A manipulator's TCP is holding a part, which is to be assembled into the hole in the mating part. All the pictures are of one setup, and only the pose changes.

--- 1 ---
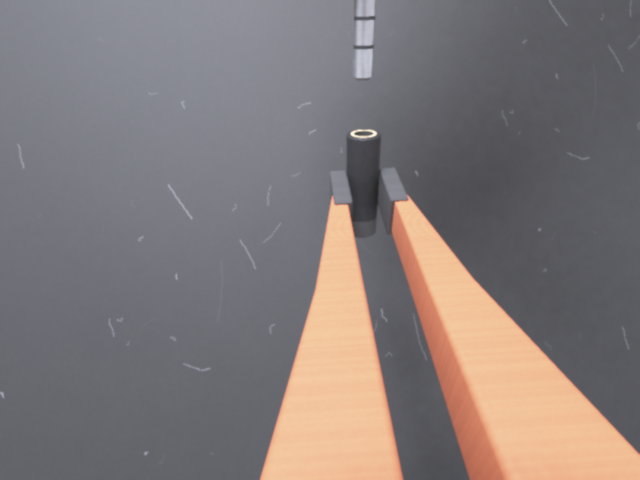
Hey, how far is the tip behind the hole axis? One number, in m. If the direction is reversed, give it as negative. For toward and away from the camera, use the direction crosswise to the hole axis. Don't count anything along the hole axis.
0.0044

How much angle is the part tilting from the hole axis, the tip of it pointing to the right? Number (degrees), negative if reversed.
-1

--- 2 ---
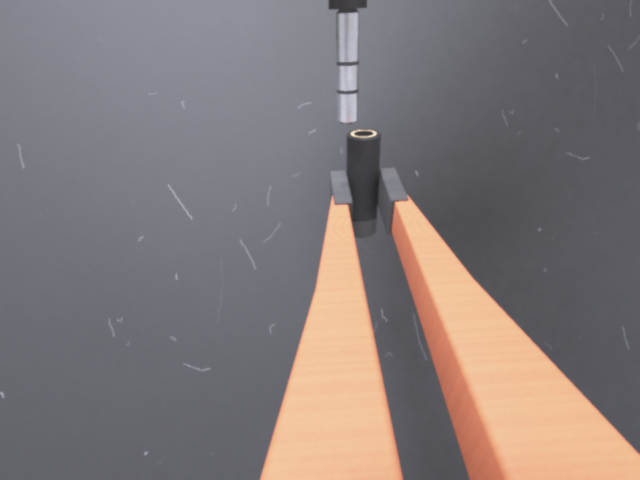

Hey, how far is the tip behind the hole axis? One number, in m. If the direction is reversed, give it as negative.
-0.0080

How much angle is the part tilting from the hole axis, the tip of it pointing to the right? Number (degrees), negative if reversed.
0

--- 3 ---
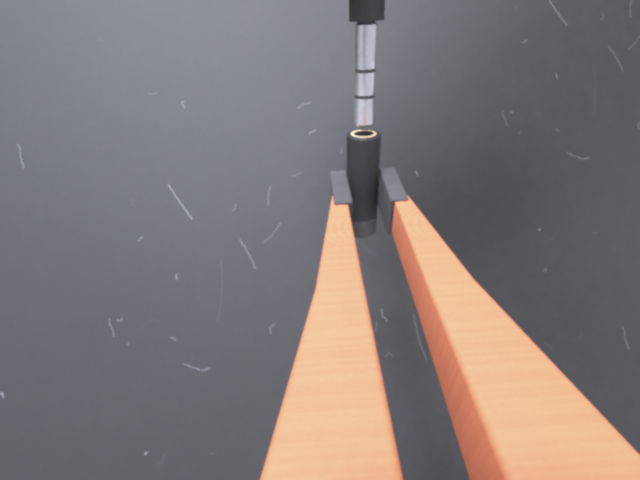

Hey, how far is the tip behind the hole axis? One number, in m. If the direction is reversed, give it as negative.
0.0000

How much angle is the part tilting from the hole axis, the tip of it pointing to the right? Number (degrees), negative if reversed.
0

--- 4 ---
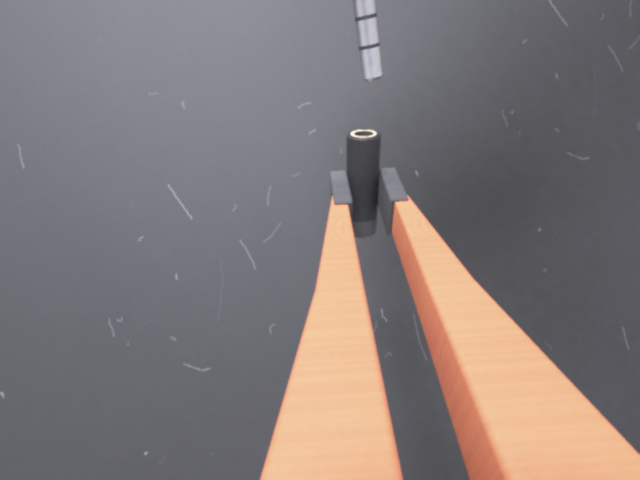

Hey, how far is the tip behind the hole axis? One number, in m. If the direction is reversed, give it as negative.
0.0008

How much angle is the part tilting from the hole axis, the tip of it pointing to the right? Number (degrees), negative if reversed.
9

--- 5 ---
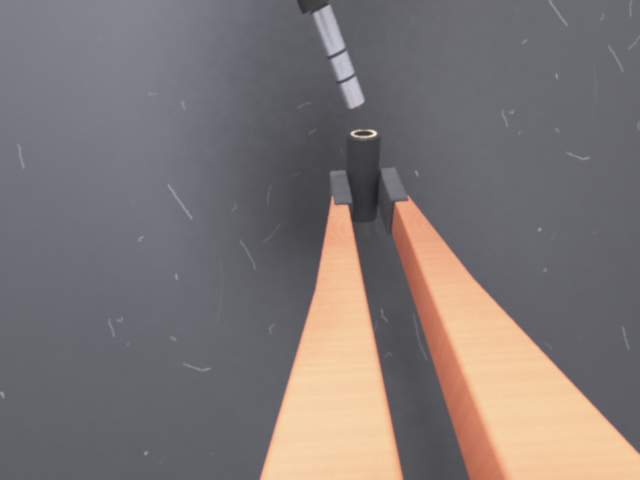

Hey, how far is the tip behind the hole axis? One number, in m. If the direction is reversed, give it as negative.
-0.0009

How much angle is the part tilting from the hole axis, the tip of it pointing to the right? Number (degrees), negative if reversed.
22

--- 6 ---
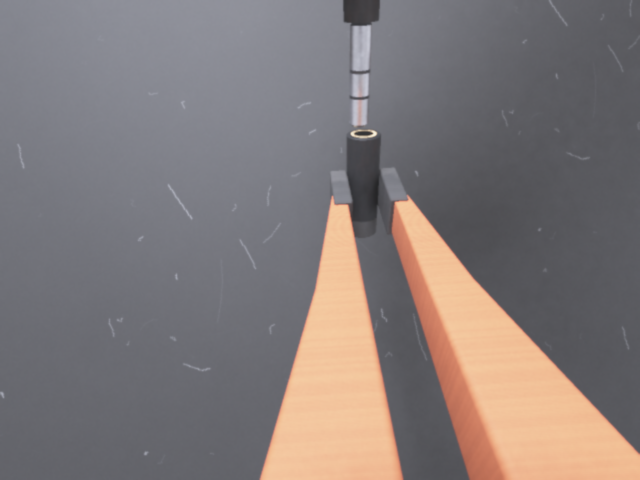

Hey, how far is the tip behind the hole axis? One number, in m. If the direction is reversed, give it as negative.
0.0001

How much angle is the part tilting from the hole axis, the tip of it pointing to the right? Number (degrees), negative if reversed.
0
